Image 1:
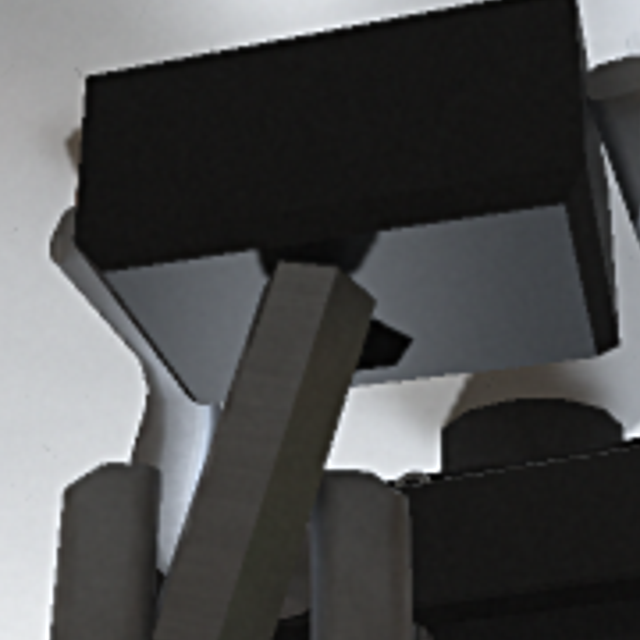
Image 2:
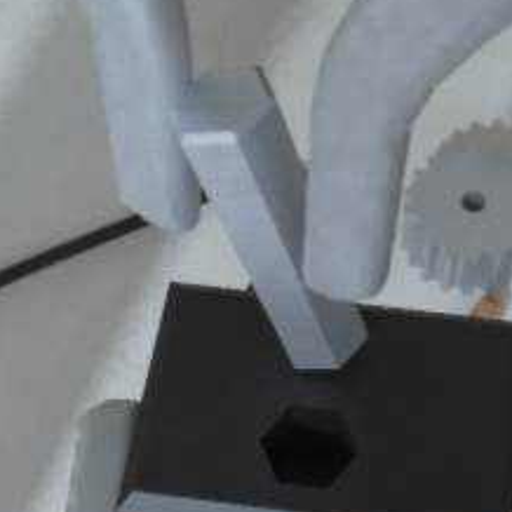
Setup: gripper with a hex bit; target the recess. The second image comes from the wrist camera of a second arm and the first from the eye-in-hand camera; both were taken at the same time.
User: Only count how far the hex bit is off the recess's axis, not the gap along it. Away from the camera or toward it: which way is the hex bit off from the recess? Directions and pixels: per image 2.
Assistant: away
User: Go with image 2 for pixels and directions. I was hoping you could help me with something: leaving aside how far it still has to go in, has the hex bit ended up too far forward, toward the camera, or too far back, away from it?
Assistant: back
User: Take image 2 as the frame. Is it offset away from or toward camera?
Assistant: Away
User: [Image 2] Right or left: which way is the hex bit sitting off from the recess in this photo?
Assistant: right
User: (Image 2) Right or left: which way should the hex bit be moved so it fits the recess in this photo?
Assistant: left
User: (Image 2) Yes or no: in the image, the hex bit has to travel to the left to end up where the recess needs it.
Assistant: Yes
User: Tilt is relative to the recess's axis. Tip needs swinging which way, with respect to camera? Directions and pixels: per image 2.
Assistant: Away from the camera.
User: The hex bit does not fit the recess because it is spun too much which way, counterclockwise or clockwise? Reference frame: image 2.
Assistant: clockwise
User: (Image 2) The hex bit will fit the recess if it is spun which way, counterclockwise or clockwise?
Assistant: counterclockwise
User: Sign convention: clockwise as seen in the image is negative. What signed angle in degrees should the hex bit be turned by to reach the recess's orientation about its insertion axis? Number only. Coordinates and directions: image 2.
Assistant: 2
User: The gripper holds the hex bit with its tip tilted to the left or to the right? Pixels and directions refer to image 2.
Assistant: The tip is tilted to the right.
